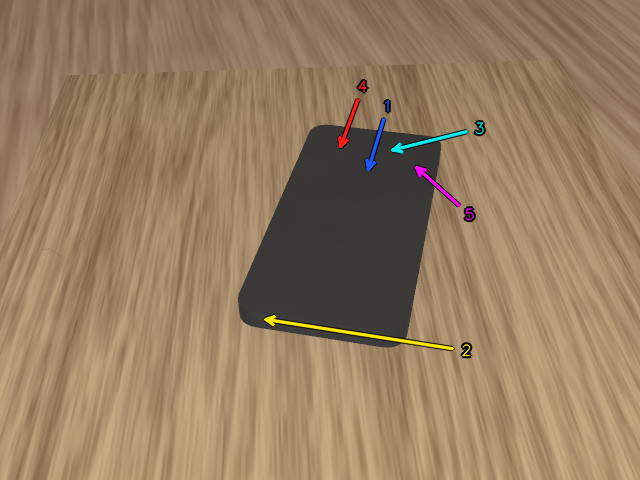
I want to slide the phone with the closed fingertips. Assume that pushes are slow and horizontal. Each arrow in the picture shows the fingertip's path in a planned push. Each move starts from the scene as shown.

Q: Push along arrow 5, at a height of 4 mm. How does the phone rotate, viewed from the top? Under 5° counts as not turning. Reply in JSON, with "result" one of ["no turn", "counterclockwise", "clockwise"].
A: {"result": "counterclockwise"}

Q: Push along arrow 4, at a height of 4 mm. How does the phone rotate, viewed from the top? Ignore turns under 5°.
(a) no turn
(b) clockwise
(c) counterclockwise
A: a

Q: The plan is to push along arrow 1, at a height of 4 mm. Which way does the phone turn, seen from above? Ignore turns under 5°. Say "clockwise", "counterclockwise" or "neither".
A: neither
